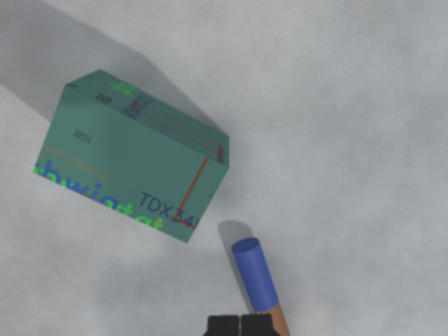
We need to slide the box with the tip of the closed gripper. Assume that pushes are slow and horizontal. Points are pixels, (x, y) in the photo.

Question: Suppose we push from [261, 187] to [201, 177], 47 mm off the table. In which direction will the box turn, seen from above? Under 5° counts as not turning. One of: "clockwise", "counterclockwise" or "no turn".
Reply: no turn
